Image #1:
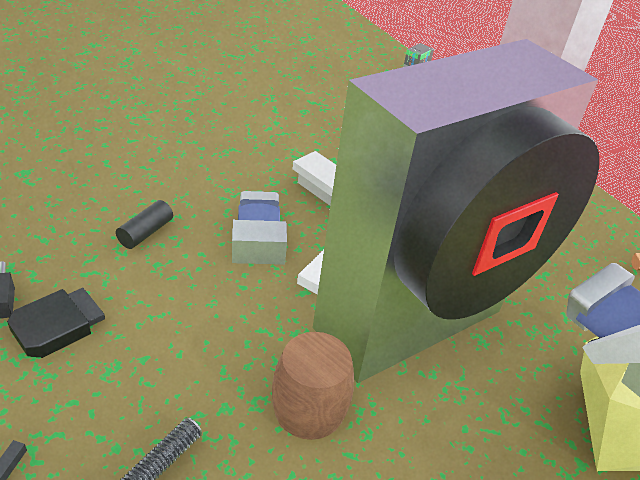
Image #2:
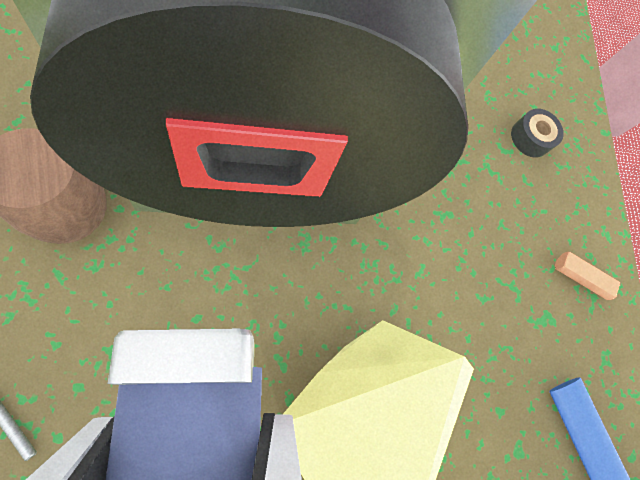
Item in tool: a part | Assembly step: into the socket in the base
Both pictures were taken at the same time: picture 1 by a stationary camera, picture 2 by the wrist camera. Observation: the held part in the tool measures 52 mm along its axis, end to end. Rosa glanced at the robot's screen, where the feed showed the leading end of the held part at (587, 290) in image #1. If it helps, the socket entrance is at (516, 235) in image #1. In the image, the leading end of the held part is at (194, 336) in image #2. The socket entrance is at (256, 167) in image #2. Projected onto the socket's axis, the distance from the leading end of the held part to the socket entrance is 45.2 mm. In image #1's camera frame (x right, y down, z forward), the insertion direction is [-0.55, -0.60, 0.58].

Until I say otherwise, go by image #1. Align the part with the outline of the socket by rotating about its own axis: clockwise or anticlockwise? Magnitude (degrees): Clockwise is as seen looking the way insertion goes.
12 deg clockwise
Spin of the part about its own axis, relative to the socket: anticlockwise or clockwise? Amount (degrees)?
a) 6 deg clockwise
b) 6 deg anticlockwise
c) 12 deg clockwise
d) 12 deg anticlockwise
d
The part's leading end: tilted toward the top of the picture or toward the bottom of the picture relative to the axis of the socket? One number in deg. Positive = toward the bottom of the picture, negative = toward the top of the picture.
+2
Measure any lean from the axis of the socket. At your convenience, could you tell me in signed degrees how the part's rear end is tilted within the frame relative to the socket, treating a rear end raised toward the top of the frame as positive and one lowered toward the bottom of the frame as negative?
+2°
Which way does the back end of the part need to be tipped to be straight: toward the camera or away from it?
The back end needs to be tipped away from the camera.
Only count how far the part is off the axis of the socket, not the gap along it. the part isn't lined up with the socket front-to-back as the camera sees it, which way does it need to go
back, away from the camera
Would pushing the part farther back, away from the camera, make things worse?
No
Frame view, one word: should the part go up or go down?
down
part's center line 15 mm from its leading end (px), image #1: (619, 313)
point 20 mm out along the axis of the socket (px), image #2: (253, 238)
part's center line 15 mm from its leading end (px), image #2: (188, 414)
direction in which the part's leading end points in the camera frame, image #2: [-0.01, -0.94, 0.35]
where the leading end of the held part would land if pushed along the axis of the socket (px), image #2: (210, 141)
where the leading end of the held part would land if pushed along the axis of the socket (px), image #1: (506, 224)
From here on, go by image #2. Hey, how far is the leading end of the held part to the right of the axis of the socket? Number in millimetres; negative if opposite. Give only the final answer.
-11.6
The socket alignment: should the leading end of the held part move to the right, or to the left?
right
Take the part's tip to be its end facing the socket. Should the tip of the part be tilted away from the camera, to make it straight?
No
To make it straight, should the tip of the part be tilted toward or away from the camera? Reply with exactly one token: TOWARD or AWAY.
TOWARD
